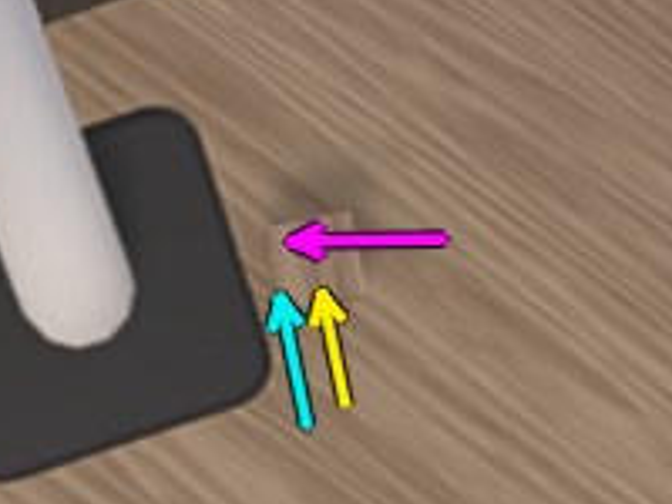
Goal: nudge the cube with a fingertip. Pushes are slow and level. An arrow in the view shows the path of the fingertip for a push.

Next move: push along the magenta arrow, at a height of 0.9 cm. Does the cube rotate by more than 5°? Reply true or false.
true

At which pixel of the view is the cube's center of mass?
(314, 264)

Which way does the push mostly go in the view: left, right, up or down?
left
